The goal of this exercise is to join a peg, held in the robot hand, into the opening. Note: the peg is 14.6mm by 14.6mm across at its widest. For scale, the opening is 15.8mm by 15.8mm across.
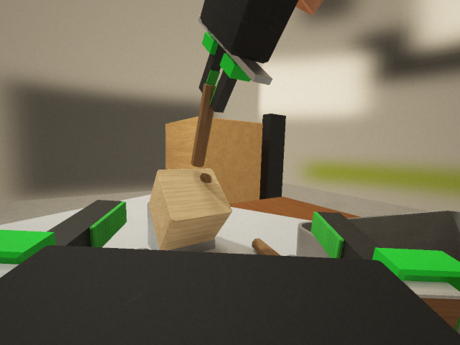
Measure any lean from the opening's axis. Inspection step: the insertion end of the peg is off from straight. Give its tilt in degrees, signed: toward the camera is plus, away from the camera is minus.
17°
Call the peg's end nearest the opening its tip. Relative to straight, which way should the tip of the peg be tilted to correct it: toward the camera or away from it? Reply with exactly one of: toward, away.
away
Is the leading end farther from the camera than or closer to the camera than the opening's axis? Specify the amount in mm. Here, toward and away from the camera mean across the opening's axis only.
5.7 mm farther
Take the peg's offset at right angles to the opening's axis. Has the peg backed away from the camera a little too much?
Yes
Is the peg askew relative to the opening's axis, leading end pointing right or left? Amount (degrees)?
12 degrees right
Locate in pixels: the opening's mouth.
(206, 178)
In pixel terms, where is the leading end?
(197, 164)
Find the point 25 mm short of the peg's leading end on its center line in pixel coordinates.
(200, 145)
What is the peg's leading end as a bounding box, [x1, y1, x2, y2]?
[191, 162, 203, 167]
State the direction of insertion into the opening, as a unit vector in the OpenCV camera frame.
[-0.39, 0.68, 0.63]
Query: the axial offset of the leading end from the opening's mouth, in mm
9.2
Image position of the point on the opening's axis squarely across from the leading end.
(208, 172)
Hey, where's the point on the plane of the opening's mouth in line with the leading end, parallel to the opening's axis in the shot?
(195, 169)
